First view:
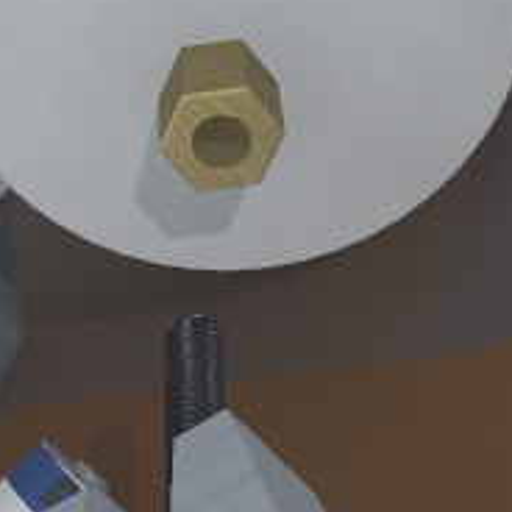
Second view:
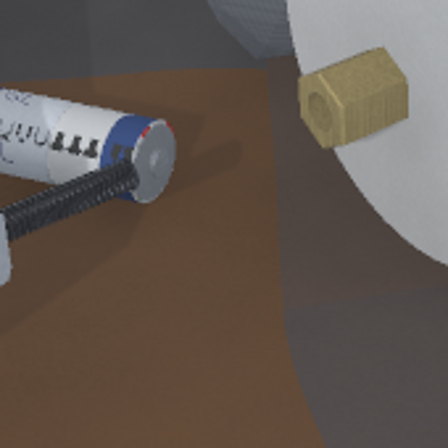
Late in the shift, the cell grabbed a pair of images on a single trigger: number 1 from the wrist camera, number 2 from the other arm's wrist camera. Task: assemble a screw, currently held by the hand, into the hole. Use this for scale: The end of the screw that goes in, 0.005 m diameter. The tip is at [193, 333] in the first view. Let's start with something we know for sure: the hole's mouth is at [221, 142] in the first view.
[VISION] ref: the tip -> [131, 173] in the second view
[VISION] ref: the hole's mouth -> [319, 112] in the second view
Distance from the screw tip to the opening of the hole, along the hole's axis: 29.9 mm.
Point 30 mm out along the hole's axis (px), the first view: [233, 309]
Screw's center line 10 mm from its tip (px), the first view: [195, 408]
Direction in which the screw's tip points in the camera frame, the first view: [0.00, -0.40, 0.92]
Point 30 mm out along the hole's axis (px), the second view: [146, 185]
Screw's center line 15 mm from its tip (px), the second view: [34, 213]
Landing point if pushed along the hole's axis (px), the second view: [303, 101]
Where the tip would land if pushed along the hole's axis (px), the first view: [189, 164]
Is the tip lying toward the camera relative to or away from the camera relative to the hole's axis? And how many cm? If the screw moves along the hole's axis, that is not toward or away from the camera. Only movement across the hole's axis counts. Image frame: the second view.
Away, 0.35 cm
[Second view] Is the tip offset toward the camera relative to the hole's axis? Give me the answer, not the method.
No
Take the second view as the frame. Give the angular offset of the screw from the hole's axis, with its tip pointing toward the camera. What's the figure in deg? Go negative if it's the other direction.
0.1
